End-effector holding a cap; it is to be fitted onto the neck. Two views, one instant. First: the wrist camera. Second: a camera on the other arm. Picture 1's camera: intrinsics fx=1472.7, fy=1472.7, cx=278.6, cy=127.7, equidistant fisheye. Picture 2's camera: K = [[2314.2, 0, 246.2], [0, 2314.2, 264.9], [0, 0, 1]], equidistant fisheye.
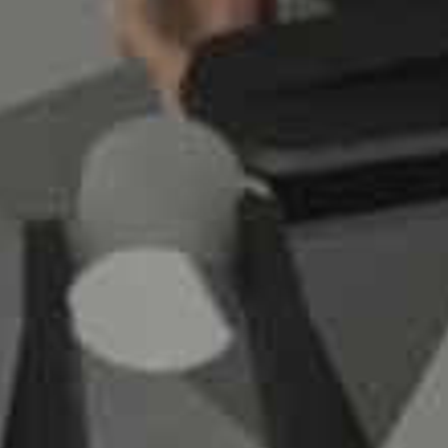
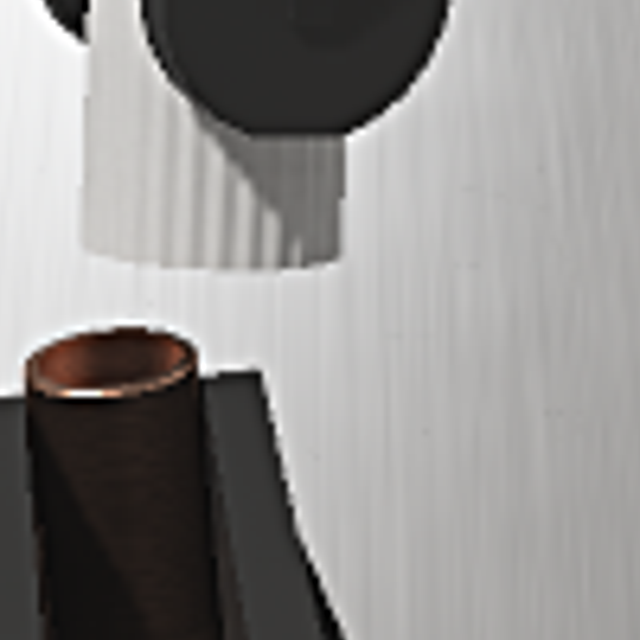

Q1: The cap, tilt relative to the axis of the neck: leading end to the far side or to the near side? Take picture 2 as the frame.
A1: Near side
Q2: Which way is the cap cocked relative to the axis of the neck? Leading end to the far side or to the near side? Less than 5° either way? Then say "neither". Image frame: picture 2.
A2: Near side
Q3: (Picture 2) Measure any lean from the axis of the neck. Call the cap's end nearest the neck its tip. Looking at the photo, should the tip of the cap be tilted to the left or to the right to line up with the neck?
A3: To the right.
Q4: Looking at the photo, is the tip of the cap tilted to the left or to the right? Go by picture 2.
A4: To the left.
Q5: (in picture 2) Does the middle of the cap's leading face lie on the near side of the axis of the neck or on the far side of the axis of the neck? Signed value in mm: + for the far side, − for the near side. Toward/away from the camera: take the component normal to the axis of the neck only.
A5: 11.6
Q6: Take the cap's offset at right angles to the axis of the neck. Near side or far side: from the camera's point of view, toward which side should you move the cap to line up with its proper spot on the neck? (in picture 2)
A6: Near side
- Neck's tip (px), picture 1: (227, 208)
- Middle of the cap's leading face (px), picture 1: (162, 177)
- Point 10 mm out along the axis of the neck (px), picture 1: (237, 270)
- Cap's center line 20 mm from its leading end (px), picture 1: (155, 293)
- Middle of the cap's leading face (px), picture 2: (210, 250)
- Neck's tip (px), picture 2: (109, 358)
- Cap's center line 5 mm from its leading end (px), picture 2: (213, 183)
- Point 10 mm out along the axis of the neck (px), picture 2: (95, 223)
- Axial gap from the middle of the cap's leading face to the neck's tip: 3.2 mm
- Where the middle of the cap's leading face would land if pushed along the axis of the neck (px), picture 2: (213, 290)
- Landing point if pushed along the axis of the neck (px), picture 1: (160, 157)
